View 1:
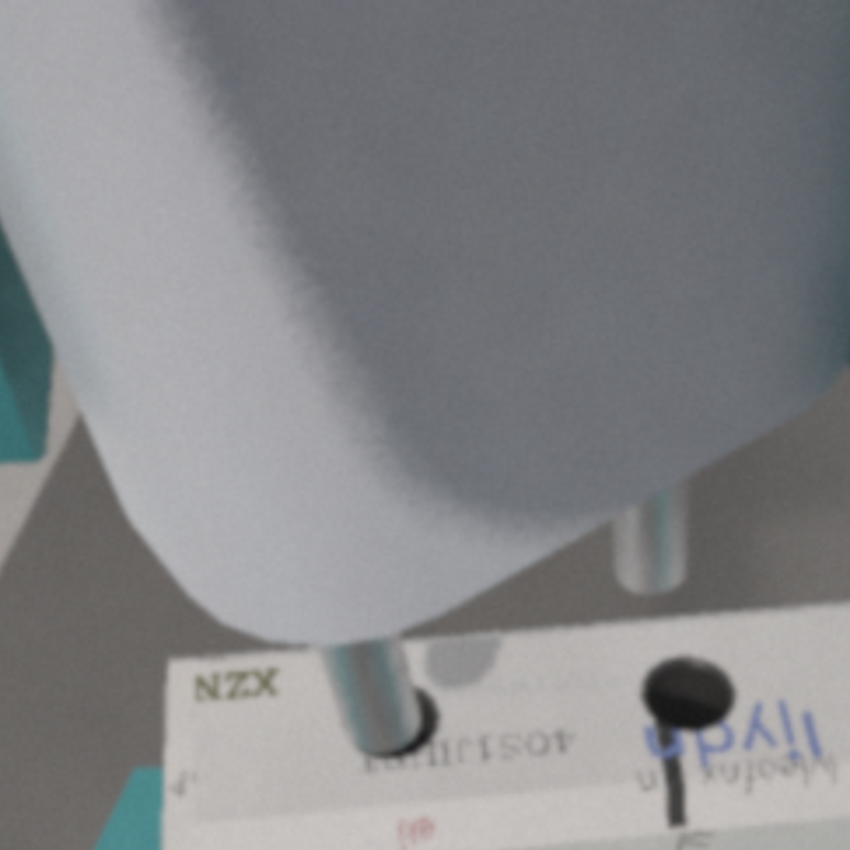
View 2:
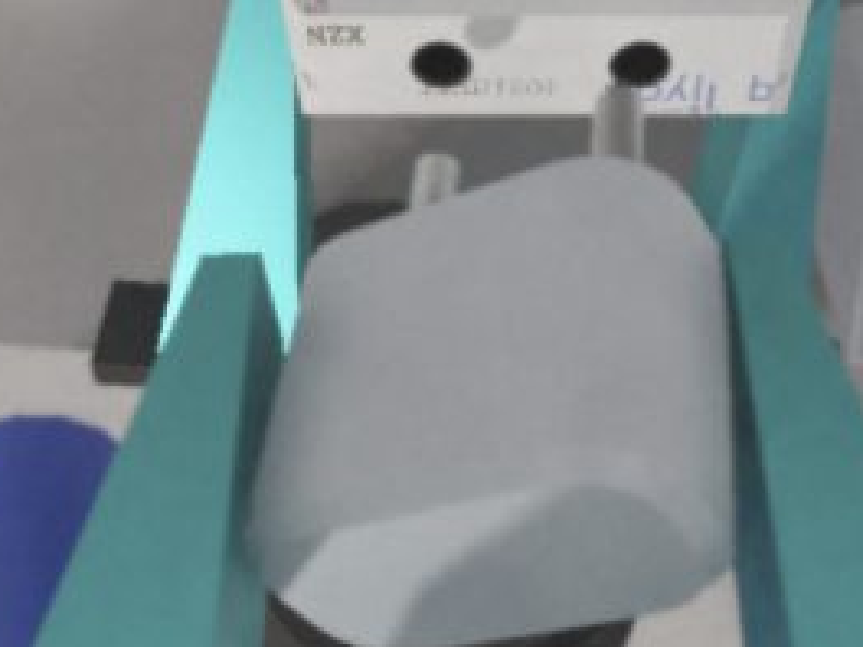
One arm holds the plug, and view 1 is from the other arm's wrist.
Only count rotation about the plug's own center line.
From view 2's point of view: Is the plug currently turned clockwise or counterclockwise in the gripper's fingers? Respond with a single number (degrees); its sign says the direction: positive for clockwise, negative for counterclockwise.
-28
